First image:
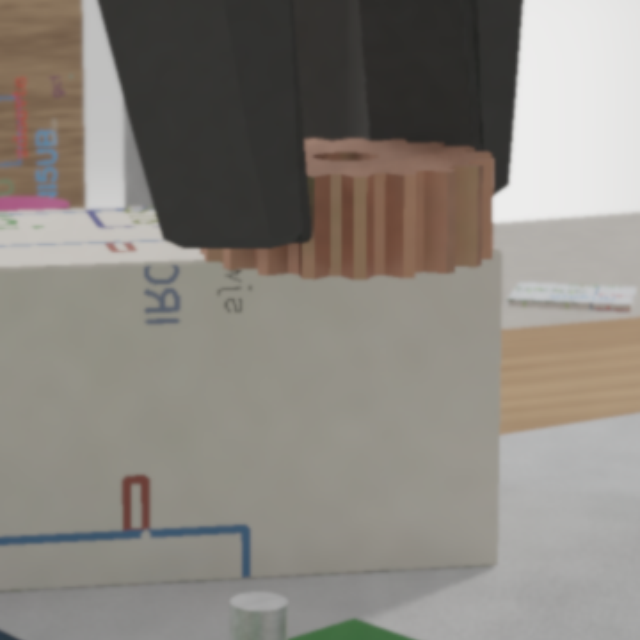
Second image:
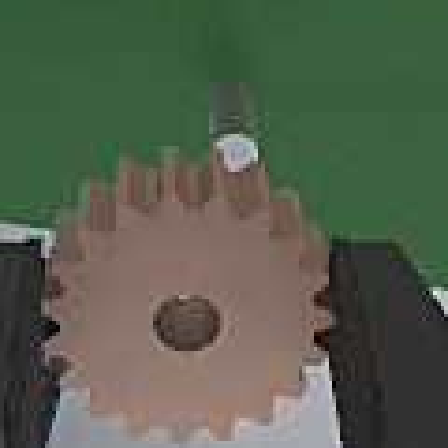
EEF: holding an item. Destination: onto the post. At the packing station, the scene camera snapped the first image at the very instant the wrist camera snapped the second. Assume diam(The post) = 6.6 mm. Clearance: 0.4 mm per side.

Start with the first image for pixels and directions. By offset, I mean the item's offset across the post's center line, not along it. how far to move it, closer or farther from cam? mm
closer, 3 mm
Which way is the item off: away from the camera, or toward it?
away
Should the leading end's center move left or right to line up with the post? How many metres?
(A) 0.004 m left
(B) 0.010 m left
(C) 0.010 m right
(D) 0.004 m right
B
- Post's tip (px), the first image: (258,601)
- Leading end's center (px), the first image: (345,253)
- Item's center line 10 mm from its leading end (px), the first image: (345,164)
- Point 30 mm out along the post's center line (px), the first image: (258,342)
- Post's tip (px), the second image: (234,154)
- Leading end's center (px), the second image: (184,269)
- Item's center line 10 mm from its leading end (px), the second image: (186,318)
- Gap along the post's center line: 0.039 m
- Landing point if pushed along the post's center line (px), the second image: (178,117)
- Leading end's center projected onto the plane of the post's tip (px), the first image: (344,593)
